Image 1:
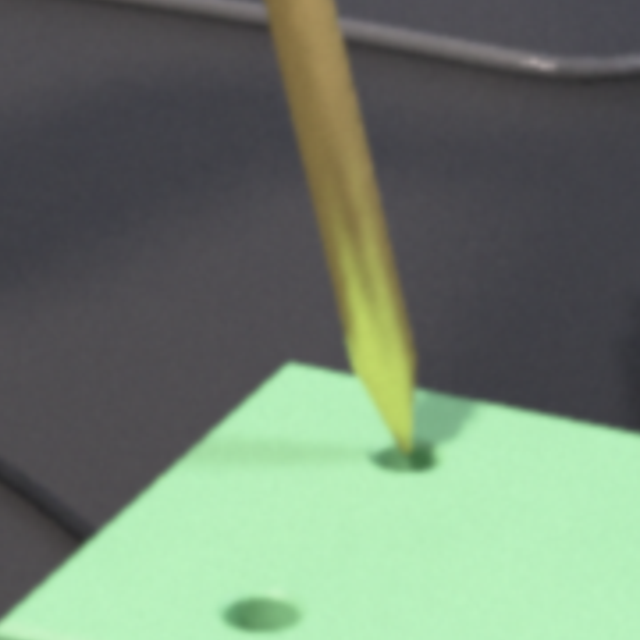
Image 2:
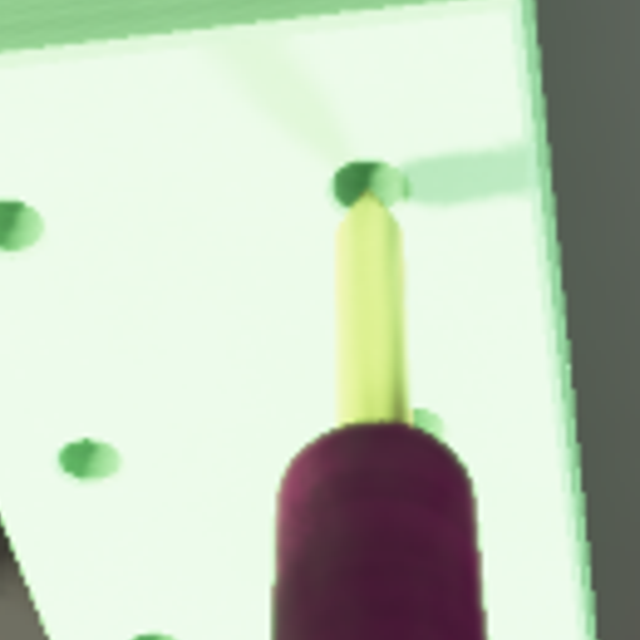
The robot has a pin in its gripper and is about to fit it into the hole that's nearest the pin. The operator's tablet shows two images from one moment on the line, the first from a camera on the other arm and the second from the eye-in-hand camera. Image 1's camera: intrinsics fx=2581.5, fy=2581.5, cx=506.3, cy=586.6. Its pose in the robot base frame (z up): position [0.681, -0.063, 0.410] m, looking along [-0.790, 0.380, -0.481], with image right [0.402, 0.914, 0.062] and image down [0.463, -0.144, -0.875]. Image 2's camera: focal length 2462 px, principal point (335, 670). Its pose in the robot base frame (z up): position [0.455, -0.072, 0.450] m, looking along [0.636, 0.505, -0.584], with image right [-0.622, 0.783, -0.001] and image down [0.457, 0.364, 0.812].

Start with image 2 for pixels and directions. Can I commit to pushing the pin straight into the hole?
No. Tilt the pin's rear end 18 deg away from the camera, pivoting on its tip. Then push it straight in.
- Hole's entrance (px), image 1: (405, 455)
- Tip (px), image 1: (406, 451)
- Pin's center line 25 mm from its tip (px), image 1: (317, 82)
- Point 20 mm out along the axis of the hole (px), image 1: (419, 169)
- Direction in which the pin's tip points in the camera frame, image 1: [0.21, 0.92, 0.34]
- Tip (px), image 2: (368, 193)
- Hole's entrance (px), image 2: (368, 190)
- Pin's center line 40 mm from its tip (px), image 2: (376, 545)
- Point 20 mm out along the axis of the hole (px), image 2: (370, 430)
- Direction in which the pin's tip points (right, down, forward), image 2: [0.00, -0.60, 0.80]
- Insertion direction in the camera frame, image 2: [0.00, -0.81, 0.58]
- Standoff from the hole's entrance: 0.2 mm
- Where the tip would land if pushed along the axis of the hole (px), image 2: (368, 190)
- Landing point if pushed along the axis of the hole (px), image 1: (405, 455)
